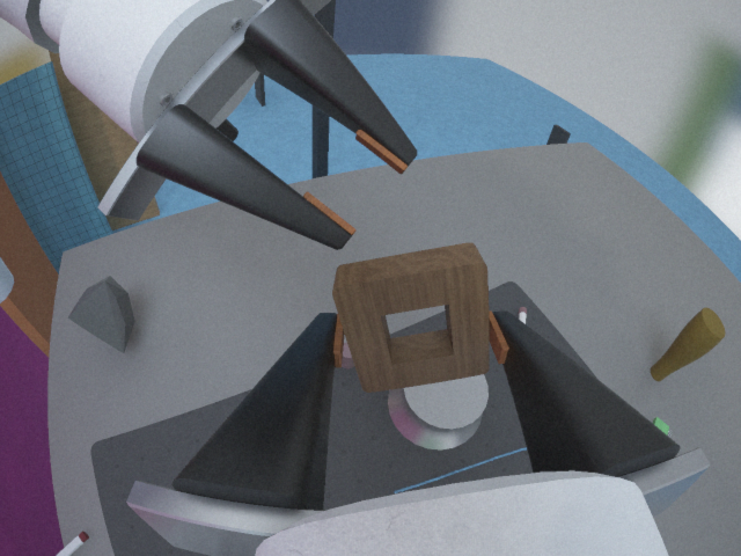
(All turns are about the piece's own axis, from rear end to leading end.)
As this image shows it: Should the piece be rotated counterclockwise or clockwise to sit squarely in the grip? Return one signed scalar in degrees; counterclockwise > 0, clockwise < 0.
-12
